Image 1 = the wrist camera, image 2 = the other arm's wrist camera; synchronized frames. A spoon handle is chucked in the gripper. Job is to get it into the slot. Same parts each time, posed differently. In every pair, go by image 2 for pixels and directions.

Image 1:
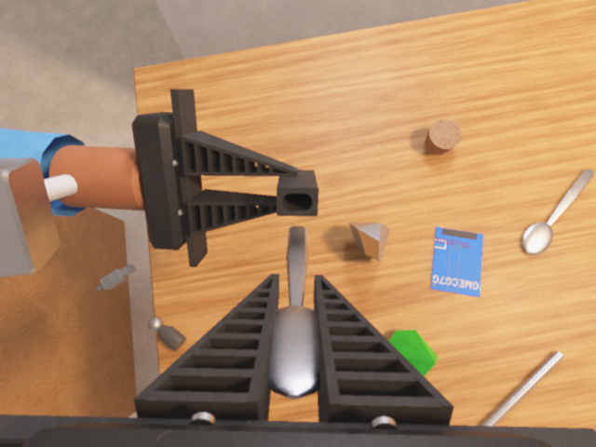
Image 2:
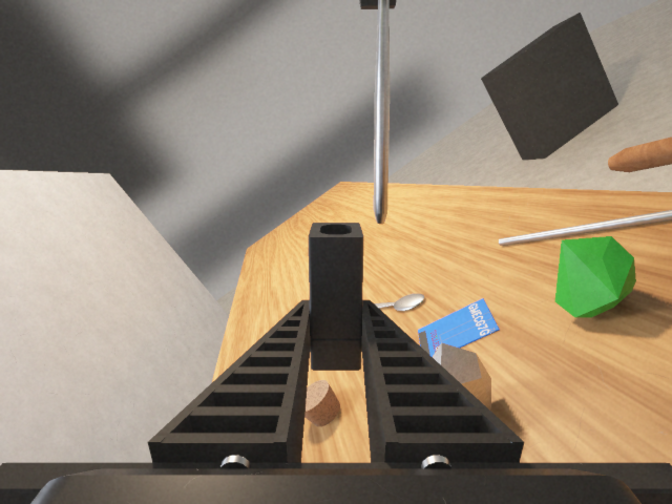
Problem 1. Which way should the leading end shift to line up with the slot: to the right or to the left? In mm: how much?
15.5 mm left

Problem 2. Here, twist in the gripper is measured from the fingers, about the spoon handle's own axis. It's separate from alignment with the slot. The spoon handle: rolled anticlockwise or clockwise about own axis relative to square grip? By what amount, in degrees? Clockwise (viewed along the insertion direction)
0°

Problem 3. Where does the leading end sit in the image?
(380, 222)

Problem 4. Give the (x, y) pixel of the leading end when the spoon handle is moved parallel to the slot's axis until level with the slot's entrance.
(379, 228)

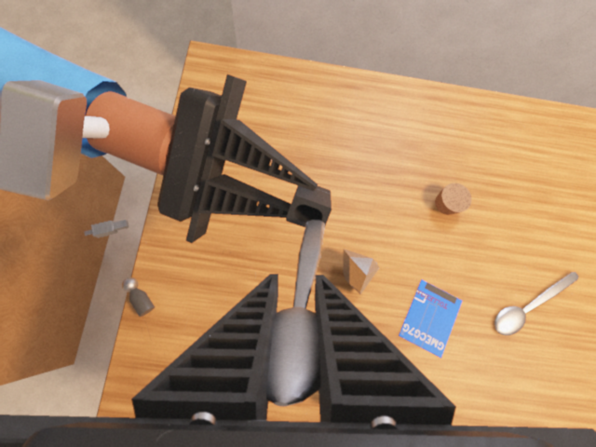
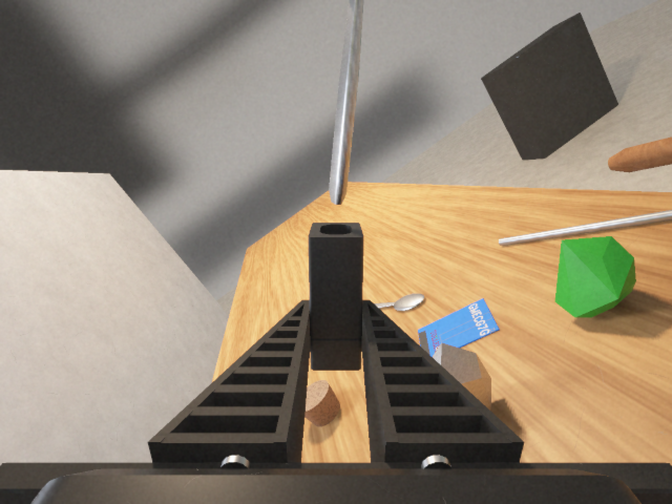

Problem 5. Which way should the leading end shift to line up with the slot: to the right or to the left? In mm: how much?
0.1 mm left

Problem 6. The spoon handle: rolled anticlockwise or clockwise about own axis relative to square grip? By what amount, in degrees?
0°

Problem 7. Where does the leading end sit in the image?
(336, 203)

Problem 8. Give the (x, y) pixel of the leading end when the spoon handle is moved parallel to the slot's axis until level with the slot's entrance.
(336, 226)
